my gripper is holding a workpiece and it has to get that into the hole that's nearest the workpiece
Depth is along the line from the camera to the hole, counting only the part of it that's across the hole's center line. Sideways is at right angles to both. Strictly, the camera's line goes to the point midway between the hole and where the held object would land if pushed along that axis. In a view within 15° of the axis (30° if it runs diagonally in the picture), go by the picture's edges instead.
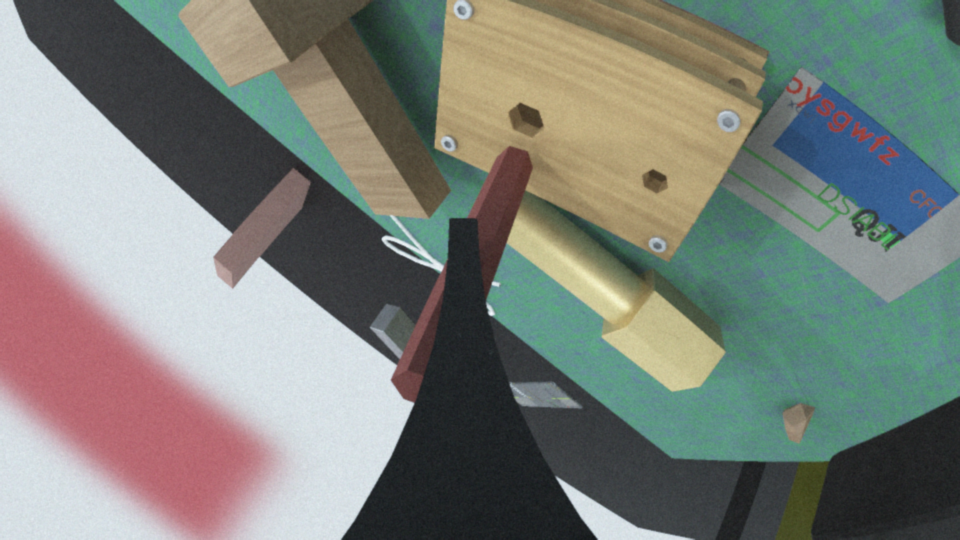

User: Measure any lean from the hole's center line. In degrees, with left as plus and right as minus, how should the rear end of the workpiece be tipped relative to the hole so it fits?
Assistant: +7.8°
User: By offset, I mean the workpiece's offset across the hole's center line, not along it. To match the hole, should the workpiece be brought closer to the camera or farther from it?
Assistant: Closer
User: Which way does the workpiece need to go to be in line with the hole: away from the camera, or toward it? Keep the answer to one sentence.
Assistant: It needs to go toward the camera.
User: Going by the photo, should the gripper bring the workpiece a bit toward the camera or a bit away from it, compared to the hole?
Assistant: A bit toward the camera, 10.2 mm.
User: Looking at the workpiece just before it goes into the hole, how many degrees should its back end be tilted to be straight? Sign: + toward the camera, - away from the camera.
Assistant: -14.7°
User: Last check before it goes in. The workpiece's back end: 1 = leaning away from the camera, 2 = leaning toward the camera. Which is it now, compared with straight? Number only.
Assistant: 2
